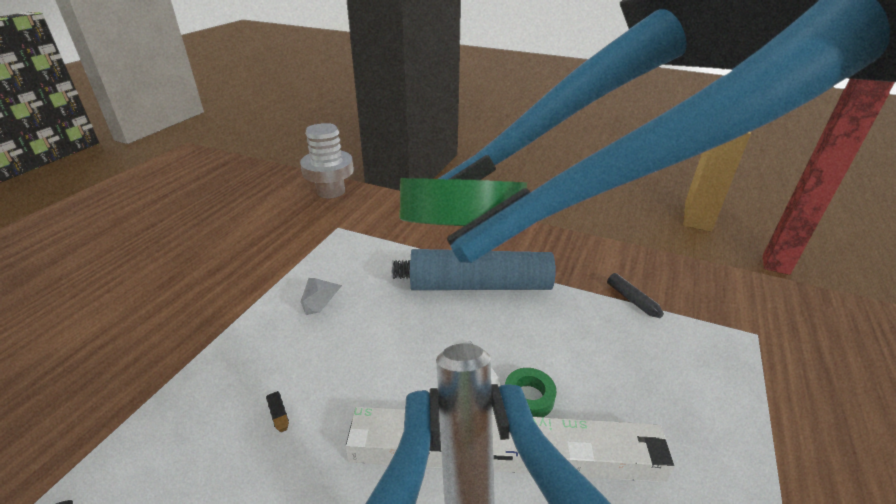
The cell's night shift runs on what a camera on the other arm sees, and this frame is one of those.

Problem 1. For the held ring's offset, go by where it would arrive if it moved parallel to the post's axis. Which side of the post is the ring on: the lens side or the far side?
the lens side

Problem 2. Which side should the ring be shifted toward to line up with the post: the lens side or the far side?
the far side

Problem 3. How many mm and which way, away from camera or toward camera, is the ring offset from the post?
5.7 mm toward the camera.

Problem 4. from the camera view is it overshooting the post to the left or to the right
to the right

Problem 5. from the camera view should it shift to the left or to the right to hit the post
to the left

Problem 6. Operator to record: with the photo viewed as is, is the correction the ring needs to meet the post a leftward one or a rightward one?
Leftward

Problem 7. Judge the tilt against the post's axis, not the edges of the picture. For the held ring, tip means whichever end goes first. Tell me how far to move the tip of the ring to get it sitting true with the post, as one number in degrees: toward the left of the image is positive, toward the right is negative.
-4.5°

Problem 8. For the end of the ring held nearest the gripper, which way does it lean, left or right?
right

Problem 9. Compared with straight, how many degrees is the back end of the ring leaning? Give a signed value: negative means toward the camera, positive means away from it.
+5.7°

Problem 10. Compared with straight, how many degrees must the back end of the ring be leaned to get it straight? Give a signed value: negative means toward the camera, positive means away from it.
-5.7°

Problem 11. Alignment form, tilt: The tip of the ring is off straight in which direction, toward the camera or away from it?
The tip is off straight by 5.7° toward the camera.
